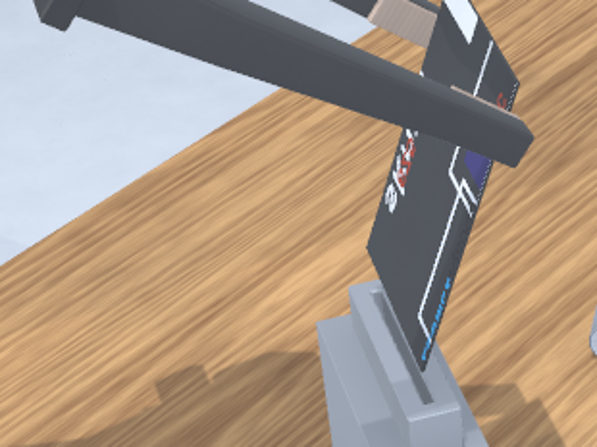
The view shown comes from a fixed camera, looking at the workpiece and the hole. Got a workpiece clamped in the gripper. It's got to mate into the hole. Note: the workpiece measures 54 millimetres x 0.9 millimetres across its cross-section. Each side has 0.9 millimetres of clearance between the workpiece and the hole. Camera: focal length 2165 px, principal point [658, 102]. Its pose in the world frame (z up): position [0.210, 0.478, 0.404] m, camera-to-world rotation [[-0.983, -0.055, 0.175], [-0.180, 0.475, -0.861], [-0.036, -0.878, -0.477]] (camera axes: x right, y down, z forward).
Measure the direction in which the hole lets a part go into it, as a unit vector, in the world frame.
[0.00, 0.00, -1.00]

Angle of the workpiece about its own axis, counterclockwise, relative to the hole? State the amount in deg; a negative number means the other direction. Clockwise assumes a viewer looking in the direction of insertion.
2

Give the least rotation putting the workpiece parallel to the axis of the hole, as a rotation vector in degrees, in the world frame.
[-5, 20, 0]

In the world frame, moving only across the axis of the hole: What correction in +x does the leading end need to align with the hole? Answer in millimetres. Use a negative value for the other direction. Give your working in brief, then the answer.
Move right ≈ 1.0 mm, along [-0.94, -0.34, 0.00]
Move away from the camera ≈ 1.6 mm, along [0.34, -0.94, 0.00]
x: 1.0 × -0.94 + 1.6 × 0.34 = -0.4 mm
Final answer: -0.4

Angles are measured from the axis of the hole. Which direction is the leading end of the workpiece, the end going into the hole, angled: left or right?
left

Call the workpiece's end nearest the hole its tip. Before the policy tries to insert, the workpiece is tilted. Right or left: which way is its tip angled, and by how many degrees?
Left, 20 degrees

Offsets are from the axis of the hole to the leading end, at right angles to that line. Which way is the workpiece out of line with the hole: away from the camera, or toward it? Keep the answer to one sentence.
It is out of line toward the camera.

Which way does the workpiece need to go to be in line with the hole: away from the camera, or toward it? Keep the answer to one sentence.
It needs to go away from the camera.
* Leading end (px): [393, 308]
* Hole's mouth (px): [401, 343]
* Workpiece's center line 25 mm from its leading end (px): [418, 229]
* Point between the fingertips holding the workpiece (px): [473, 82]
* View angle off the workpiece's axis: 57°
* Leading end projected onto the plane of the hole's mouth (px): [398, 347]
